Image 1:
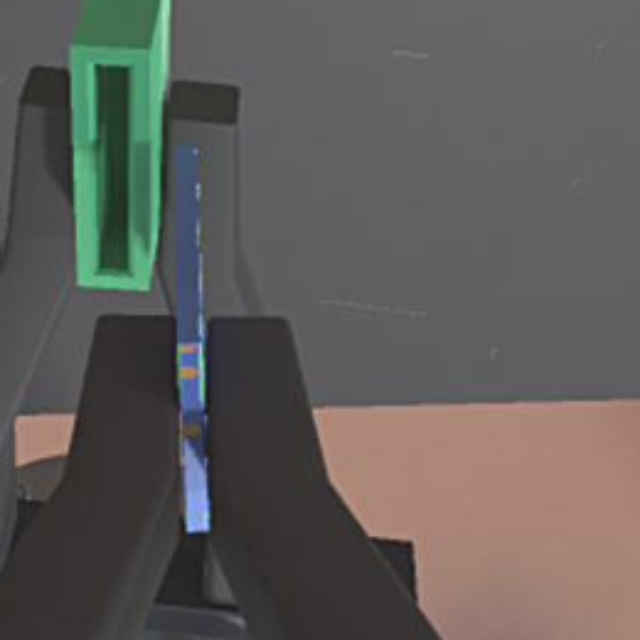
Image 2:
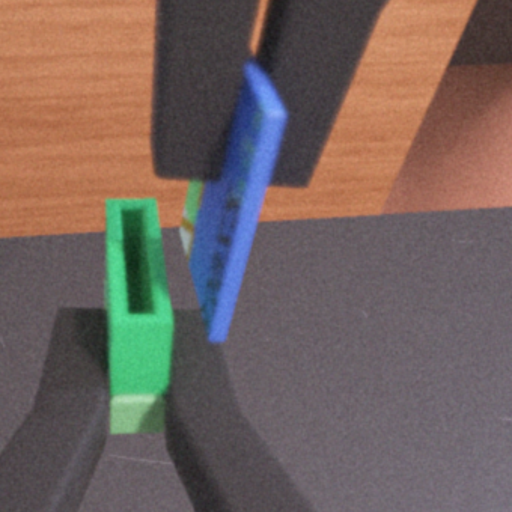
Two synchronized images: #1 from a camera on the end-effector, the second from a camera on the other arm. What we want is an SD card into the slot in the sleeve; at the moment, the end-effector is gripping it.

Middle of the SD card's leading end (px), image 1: (189, 238)
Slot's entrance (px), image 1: (111, 176)
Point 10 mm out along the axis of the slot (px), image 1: (99, 230)
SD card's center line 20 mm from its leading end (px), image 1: (192, 358)
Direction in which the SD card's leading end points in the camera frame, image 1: [0.00, -0.66, 0.75]
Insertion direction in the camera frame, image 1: [0.09, -0.65, 0.75]
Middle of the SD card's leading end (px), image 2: (200, 282)
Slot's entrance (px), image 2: (136, 255)
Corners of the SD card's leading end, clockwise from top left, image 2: (179, 232), (193, 232), (224, 342), (208, 342)
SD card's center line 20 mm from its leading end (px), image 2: (228, 156)
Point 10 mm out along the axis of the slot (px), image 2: (138, 196)
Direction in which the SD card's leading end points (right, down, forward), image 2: [-0.09, 0.72, 0.69]
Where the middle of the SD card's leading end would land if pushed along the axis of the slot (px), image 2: (200, 284)
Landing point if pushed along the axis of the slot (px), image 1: (190, 236)
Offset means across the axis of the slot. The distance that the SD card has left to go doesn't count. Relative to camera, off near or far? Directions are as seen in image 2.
Near
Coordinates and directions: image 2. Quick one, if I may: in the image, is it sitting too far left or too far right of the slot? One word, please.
right
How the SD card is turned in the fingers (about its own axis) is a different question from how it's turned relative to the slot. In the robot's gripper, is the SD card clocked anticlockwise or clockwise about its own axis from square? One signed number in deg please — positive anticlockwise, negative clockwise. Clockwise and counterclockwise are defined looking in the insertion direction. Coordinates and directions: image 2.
+4
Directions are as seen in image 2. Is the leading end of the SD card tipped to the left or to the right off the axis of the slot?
Left
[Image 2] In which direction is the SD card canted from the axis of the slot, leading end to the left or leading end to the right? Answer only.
Left
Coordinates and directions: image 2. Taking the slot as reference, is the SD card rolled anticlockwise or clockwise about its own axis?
Anticlockwise
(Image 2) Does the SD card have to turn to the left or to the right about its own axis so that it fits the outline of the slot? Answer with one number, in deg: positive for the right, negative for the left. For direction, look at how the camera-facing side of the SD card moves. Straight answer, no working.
-4
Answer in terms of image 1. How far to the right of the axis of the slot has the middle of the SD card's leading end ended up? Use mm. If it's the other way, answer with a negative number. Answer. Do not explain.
+9.4
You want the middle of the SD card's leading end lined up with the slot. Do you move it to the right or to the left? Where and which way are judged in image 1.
Left
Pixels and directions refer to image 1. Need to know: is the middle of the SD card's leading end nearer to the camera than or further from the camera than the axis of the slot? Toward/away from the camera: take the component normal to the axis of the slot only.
Further
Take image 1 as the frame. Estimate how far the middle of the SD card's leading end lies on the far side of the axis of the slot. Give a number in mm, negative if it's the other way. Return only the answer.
+5.9
